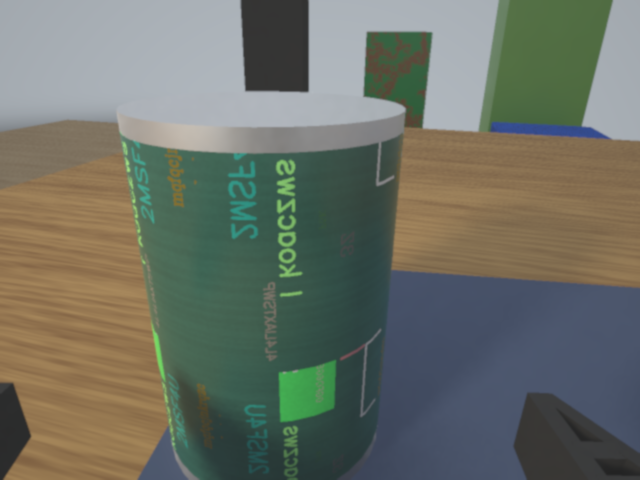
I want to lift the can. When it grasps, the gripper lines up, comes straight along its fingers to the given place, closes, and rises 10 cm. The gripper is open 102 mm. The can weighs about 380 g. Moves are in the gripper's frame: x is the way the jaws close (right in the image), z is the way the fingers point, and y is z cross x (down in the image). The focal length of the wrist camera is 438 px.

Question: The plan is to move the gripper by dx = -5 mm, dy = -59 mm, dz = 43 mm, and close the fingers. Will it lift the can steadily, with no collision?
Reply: Yes

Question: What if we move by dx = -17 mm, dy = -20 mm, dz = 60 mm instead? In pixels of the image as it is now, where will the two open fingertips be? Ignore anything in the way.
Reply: (71, 214) and (399, 220)

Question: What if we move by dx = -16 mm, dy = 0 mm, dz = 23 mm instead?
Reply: (19, 340) and (420, 347)
